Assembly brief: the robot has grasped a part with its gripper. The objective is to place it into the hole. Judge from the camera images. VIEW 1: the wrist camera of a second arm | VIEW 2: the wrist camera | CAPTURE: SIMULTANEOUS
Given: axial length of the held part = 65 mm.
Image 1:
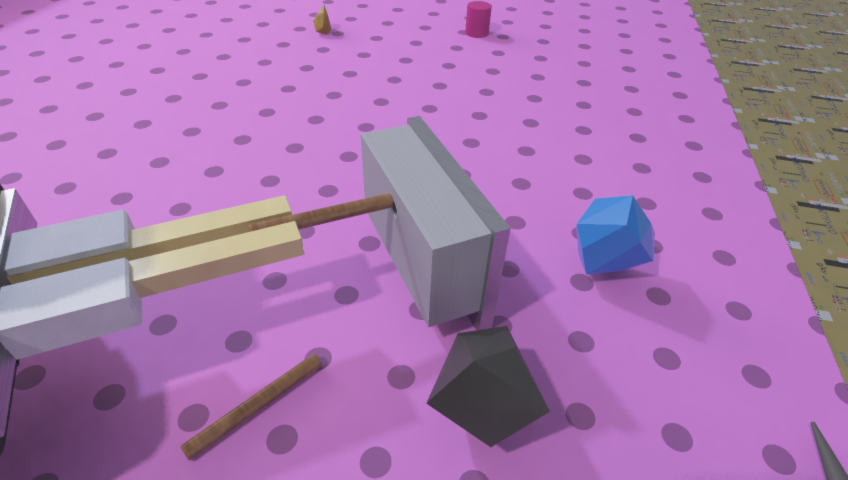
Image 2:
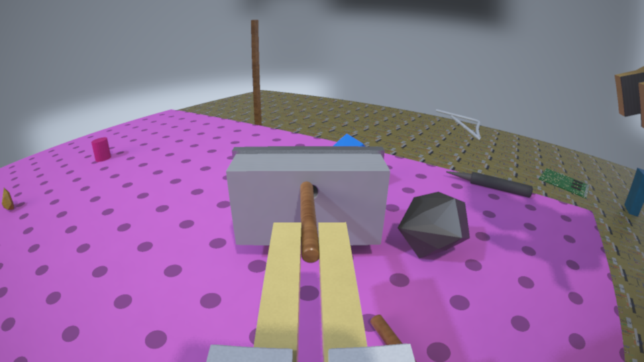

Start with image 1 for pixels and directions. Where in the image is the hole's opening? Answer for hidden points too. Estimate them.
[393, 208]

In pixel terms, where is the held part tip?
[390, 200]

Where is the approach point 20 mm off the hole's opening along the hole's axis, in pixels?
[353, 218]

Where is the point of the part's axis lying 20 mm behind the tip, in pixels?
[350, 209]

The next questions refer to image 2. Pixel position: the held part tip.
[306, 186]

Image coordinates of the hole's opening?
[311, 191]

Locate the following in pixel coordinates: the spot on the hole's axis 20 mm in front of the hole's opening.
[311, 209]

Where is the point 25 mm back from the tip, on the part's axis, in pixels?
[307, 207]

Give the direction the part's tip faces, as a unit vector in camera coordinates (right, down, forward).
[-0.05, -0.40, 0.91]

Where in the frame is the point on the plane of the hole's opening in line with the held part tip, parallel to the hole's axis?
[306, 186]

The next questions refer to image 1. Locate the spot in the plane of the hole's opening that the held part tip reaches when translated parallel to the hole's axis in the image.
[391, 199]

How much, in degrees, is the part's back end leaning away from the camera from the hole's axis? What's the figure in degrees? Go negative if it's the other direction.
-3

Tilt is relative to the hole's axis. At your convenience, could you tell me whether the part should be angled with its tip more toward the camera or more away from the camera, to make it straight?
Toward

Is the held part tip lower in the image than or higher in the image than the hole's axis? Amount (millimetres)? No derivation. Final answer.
Higher, 4.2 mm

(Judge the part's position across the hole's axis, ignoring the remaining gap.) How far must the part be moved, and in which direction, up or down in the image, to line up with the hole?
4.2 mm down

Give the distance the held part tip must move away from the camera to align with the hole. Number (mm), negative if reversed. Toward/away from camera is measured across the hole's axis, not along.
0.3

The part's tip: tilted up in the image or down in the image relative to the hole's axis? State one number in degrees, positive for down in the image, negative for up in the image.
1

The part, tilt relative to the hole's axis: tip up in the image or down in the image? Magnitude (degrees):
Down, 1°
